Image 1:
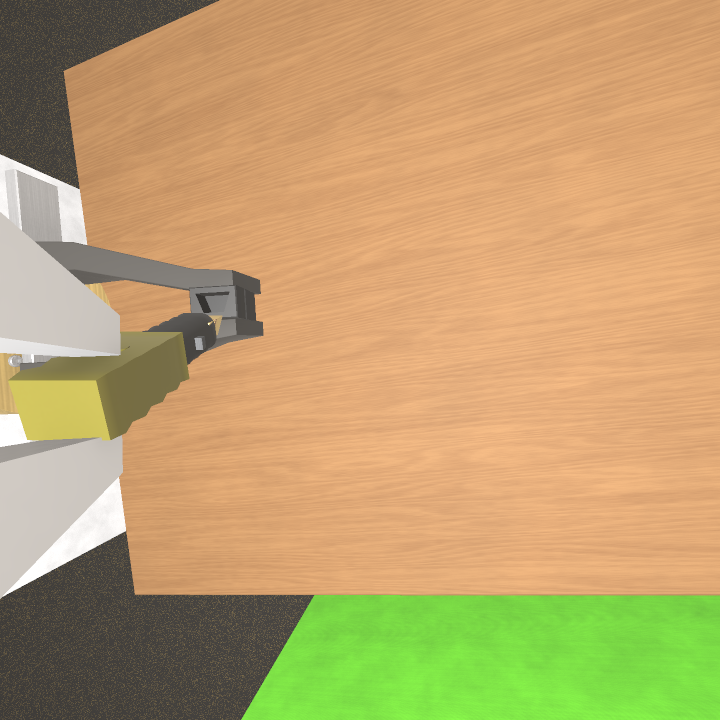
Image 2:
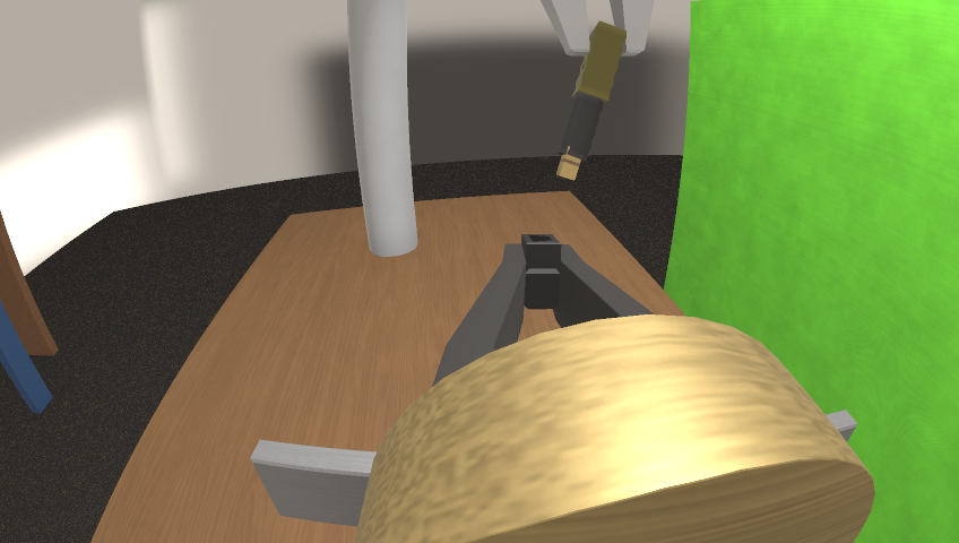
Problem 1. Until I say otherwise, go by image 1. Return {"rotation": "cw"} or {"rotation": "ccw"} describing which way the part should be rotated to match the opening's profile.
{"rotation": "ccw"}
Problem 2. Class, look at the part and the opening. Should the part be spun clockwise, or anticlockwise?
anticlockwise
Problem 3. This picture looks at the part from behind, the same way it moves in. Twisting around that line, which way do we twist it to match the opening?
Counterclockwise.
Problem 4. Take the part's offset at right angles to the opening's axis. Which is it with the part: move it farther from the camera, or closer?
Move it farther from the camera, 8.4 mm.
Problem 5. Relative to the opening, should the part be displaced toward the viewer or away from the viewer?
Away from the viewer
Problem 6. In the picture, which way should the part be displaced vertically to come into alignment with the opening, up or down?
Up
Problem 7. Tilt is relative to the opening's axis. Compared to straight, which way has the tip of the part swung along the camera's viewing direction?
Away from the camera
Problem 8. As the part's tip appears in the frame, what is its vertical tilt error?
Tip tilted up
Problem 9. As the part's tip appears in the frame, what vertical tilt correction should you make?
Tip tilted down
